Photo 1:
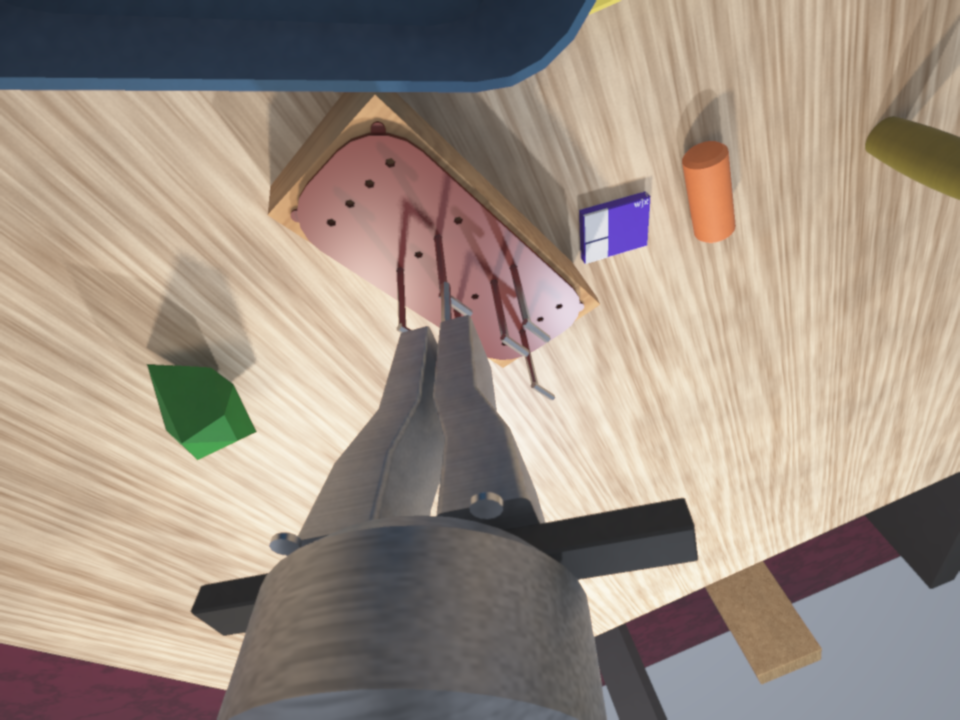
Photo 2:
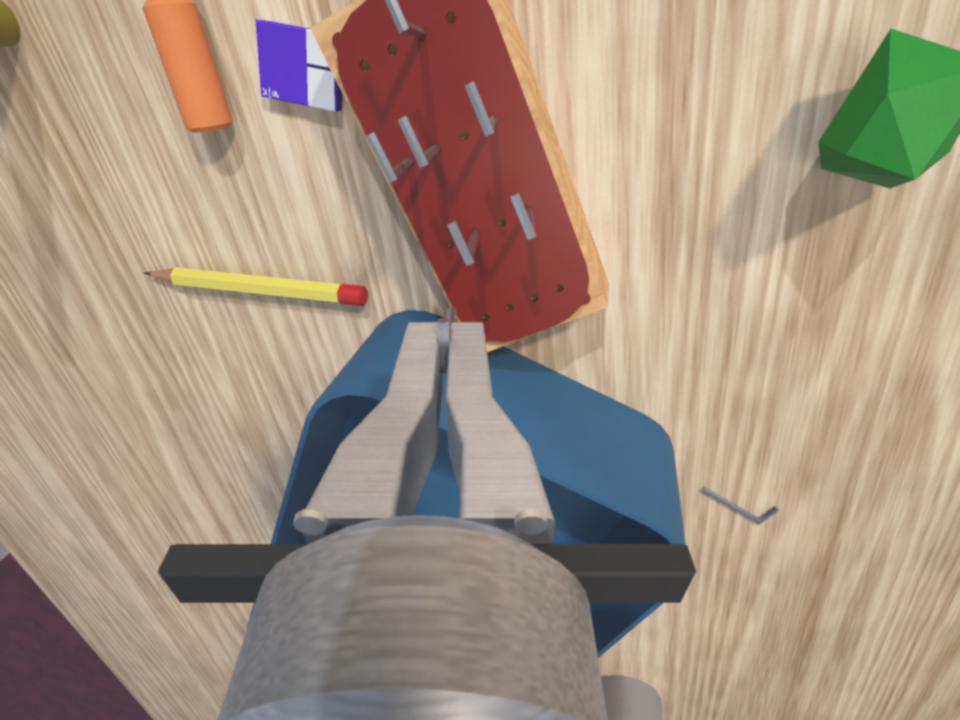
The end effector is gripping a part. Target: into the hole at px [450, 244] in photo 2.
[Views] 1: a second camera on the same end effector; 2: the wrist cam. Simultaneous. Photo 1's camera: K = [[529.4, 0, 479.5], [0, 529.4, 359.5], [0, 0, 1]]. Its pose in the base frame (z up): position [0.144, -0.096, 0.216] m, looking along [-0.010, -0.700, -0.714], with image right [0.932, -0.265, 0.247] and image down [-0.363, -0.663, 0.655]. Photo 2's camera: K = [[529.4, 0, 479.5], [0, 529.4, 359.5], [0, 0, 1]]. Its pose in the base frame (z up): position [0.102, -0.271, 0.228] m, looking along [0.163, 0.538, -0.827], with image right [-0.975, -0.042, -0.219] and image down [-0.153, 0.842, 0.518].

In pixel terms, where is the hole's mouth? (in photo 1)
(458, 220)
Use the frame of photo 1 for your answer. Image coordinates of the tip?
(445, 285)
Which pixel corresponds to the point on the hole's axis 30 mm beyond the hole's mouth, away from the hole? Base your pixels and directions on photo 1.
(466, 272)
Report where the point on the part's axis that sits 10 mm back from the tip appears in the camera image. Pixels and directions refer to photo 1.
(446, 307)
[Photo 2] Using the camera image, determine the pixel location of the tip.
(451, 311)
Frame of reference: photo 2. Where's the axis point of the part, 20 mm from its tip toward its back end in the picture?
(448, 338)
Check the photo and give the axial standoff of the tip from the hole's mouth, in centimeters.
4.42
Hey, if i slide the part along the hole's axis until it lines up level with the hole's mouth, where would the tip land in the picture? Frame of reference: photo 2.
(463, 268)
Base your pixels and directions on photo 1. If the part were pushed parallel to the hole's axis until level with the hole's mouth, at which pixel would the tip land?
(436, 204)
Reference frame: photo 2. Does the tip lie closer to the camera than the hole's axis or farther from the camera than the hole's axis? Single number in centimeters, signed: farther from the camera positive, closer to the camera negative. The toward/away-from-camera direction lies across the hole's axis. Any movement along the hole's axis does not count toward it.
+0.72
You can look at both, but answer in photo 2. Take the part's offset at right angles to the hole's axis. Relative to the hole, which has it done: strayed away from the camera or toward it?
away
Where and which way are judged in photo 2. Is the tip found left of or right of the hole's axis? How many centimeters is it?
0.81 cm right
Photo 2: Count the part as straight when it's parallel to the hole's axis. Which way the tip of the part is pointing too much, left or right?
It points too much to the left.
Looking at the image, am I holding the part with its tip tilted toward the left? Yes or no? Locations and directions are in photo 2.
Yes
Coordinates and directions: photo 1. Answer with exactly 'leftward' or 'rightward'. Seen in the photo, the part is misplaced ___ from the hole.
leftward
